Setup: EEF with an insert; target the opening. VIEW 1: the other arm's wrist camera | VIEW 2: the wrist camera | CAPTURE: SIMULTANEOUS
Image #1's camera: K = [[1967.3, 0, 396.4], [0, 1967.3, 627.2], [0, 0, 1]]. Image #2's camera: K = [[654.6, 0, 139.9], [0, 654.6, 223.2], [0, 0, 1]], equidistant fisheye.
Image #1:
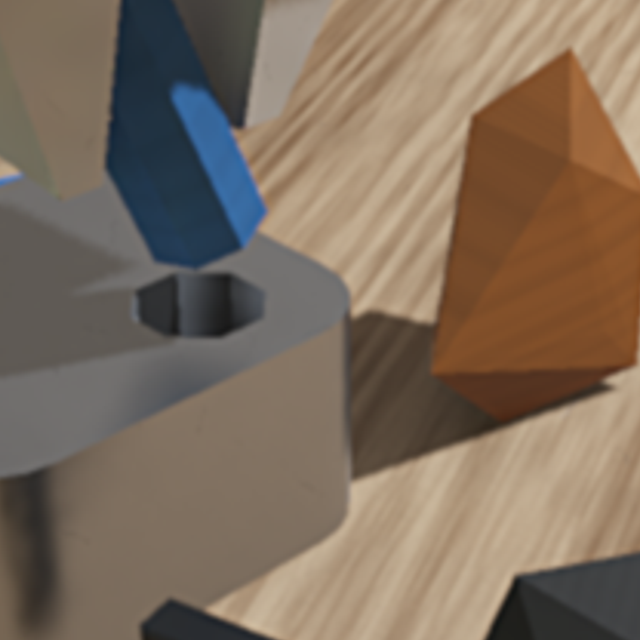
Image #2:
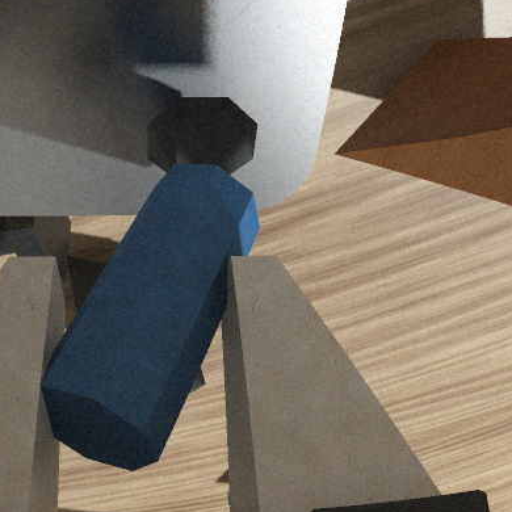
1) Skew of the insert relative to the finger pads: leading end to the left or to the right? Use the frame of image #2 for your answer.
right
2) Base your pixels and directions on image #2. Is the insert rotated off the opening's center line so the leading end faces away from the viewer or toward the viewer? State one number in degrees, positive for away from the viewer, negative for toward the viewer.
4
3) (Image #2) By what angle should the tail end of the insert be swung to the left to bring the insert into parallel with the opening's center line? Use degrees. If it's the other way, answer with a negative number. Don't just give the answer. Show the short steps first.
Leading end at [206, 207]
30 mm back along its center line: [115, 381]
If it were straight, that would be at [224, 400]
The difference has a component of 107.1 px to the left
At about 9.17 px/mm, that's 107.1 / 9.17 = 11.7 mm
Its tail end leans asin(11.7 / 30) = 23° that way, so its leading end points to the right
Answer: -23
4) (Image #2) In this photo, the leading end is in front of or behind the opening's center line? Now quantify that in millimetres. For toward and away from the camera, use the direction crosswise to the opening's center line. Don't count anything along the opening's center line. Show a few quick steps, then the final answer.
Image #2: leading end at [206, 207], opening at [201, 141]
Image #1: leading end at [205, 221], opening at [198, 303]
Let g be the gap along the axis, d the offset away from image #2's camera, and s the offset to the right in image #2
s ≈ -0.4 mm
In image #2 it looks 9.0 mm out along the axis: 0.63 g + 0.78 d = 9.0
In image #1 it looks 9.5 mm out along the axis: 0.87 g - 0.33 d + 0.36 s = 9.5
Solving: g = 11.8 mm, d = 2.0 mm
Answer: behind, 2.0 mm
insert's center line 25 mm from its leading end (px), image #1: [124, 56]
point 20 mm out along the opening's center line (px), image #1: [190, 151]
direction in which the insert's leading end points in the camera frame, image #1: [0.27, 0.55, 0.79]
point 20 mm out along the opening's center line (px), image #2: [212, 240]
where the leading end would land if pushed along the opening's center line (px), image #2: [200, 152]
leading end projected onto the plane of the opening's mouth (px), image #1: [209, 310]
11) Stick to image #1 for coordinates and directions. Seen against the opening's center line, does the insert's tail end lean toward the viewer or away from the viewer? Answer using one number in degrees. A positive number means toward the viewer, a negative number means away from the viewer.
15
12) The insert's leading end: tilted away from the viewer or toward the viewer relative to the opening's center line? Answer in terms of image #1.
away
